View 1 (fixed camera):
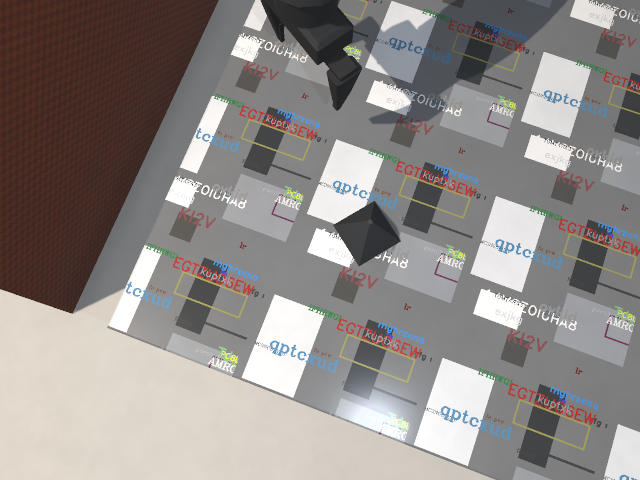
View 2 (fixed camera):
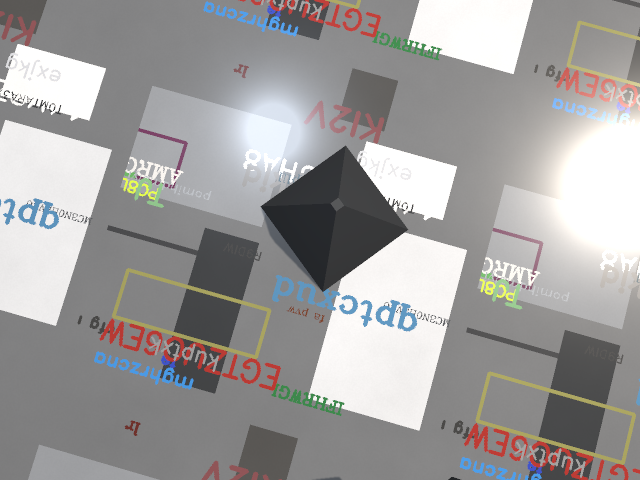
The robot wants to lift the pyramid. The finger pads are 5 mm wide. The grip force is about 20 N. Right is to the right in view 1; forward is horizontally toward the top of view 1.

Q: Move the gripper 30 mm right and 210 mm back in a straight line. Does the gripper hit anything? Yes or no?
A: No
